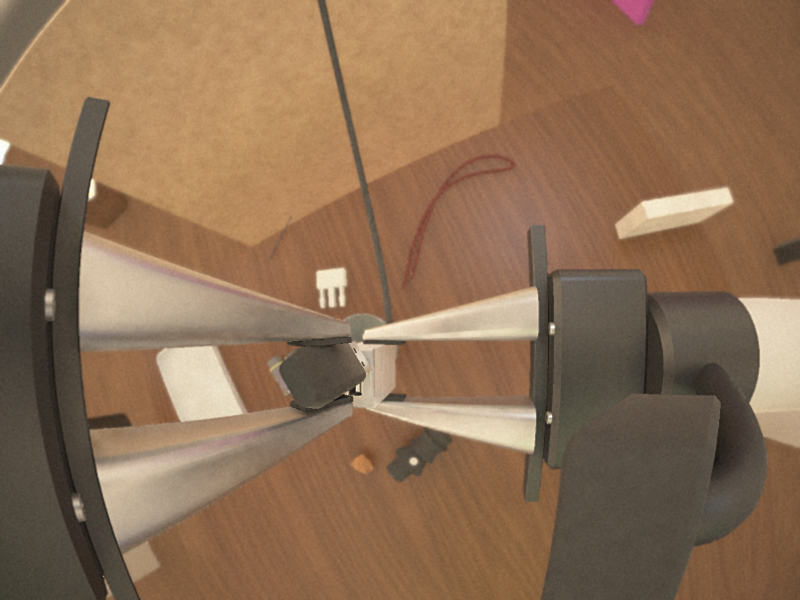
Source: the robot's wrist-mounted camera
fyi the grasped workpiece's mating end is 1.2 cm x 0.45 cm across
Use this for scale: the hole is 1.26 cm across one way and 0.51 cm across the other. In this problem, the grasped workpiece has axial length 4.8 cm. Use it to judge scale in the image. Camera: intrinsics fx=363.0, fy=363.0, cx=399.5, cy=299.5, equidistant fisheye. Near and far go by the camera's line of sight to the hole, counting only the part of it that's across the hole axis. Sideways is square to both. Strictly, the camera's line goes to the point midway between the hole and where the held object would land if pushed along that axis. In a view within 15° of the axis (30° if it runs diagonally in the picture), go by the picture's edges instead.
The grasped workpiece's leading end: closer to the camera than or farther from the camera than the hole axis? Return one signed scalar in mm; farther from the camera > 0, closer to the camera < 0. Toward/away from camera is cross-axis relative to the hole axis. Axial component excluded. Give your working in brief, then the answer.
Tip at (358, 358), hole at (354, 378)
Gap along the axis ≈ 1.4 mm
Pushed straight in, it lands at (359, 358)
Its miss has a component of 13.9 px closer to the camera
Scale that way ≈ 2.61 px/mm
Offset = 13.9 / 2.61 = 5.3 mm
=> -5.3
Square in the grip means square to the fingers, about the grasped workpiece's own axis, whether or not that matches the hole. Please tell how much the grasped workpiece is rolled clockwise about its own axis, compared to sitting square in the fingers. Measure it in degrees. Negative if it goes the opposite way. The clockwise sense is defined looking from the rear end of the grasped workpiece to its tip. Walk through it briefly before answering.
Across its tip, its midline runs from (349, 343) to (367, 372)
Square in the fingers, that would run from (358, 341) to (359, 375)
So it's rolled about 31° counterclockwise
=> -31
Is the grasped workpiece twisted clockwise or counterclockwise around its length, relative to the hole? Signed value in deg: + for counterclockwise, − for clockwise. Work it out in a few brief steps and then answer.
Across its tip, its midline runs from (349, 343) to (367, 372)
Matched to the hole, that would run from (358, 341) to (359, 375)
So it's rolled about 31° counterclockwise
=> 31
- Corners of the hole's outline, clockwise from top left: (347, 361), (360, 361), (361, 396), (348, 395)
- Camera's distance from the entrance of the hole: 13.3 cm
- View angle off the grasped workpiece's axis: 19 degrees
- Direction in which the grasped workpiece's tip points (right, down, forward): [0.18, 0.04, 0.98]
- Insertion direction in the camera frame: [0.18, 0.04, 0.98]
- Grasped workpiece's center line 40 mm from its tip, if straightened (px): (312, 376)
